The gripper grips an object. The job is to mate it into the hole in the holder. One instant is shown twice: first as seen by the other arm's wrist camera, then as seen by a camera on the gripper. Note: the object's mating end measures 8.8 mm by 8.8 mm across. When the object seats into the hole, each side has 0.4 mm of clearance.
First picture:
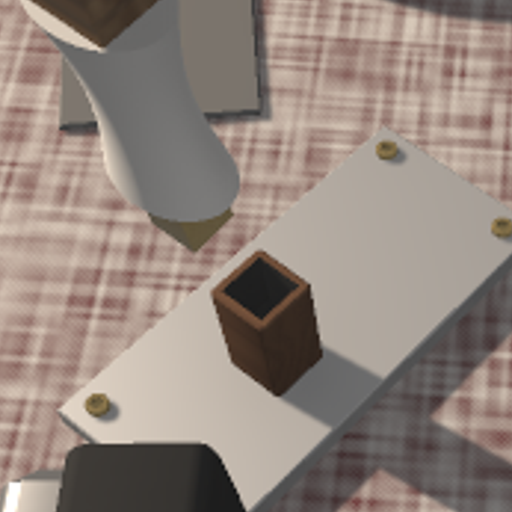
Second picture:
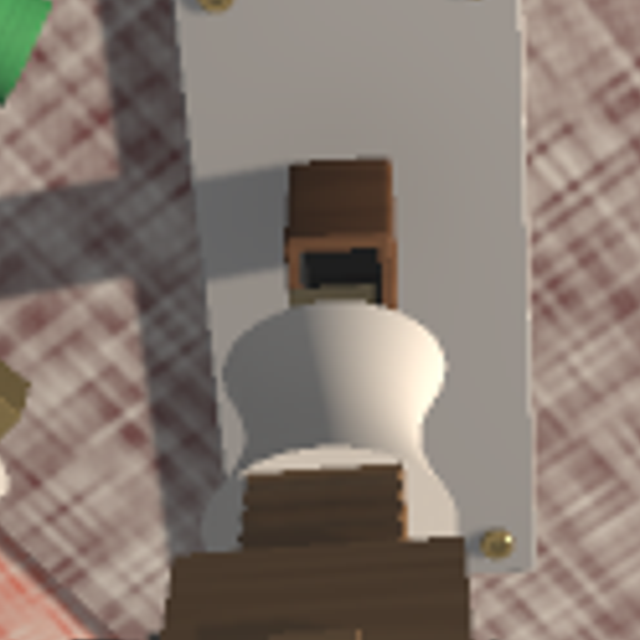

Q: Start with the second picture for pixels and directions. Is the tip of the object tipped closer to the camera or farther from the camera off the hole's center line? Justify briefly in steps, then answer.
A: If it were straight, the object would be seen about 28° from end-on
It's seen about 23° from end-on
Its back end leans 28 - 23 = 5° closer to the camera, so its tip points farther from the camera
=> Farther
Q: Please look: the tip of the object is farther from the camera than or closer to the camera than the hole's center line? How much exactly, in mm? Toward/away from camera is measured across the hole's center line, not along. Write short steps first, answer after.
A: The second picture: tip at [335, 323], hole at [341, 286]
The first picture: tip at [194, 221], hole at [260, 288]
Let g be the gap along the axis, d the offset away from the second picture's camera, and s the offset to the right in the second picture
s ≈ -0.6 mm
In the second picture it looks 4.0 mm out along the axis: 0.45 g + 0.89 d = 4.0
In the first picture it looks -7.4 mm across the axis (right is positive): 0.86 d - 0.5 s = -7.4
Solving: g = 26.6 mm, d = -9.0 mm
=> Closer, 9.0 mm
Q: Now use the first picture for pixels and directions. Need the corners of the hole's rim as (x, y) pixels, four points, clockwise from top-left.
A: [221, 290], [259, 256], [299, 285], [261, 320]
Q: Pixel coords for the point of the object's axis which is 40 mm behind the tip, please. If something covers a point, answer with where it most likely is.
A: [110, 25]
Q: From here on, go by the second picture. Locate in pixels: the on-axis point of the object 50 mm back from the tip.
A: [328, 553]
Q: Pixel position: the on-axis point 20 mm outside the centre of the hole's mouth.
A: [339, 367]
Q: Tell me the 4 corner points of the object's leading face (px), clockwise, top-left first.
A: [292, 289], [371, 284], [377, 356], [299, 361]
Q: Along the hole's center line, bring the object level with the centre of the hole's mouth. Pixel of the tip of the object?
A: [338, 218]
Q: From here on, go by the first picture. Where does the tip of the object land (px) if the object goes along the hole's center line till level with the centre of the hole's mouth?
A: [223, 319]
